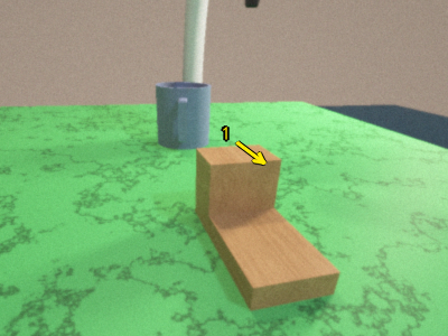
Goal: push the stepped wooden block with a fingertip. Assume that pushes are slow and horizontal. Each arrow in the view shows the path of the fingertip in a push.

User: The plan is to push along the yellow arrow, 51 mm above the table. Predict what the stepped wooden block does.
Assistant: It slides, and turns clockwise by about 15° (seen from above).

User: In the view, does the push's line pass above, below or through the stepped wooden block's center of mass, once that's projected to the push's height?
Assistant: Above it

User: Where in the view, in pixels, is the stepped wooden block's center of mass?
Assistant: [244, 209]

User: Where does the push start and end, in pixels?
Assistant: From [237, 143] to [263, 162]
